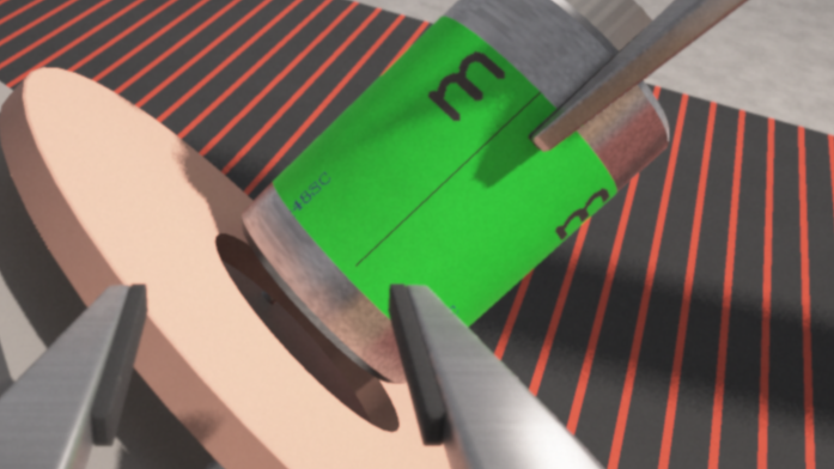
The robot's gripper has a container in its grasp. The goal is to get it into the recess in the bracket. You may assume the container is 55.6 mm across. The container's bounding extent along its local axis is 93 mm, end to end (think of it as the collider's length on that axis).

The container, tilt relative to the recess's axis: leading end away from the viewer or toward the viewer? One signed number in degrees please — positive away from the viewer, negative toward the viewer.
-1

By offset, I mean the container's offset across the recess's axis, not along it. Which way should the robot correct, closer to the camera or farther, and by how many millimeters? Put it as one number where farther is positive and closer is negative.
-7.7 mm

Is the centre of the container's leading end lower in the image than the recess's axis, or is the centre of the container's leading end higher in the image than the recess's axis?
higher

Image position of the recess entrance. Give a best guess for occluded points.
(308, 328)

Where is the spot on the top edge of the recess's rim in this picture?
(220, 233)

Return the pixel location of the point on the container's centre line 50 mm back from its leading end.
(475, 152)

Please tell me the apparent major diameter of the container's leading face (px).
218 px

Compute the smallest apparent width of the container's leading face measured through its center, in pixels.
35 px

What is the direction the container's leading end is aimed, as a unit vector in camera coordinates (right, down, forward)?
[-0.71, 0.69, 0.16]

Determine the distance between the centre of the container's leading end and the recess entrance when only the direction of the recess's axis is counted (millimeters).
4.8 mm

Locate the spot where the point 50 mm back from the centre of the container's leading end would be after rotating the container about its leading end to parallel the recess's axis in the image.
(476, 153)

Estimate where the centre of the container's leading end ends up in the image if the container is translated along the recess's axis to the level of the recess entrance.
(304, 314)
